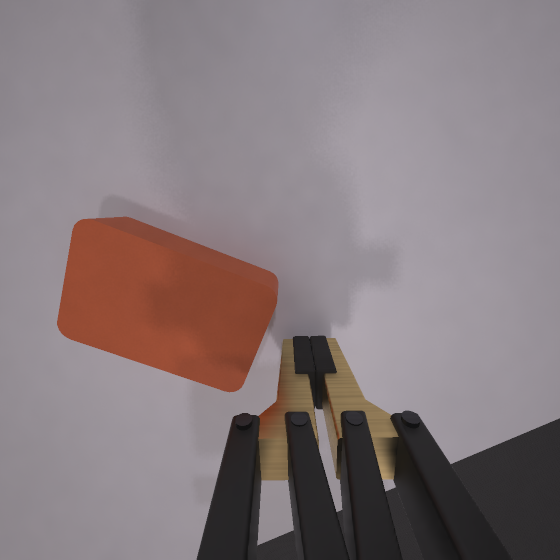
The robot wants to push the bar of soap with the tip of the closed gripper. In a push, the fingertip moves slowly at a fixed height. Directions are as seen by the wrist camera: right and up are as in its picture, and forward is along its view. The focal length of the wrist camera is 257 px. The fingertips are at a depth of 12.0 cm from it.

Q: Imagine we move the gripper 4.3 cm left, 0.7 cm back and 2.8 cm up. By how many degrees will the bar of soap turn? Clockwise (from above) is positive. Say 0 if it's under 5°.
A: -15
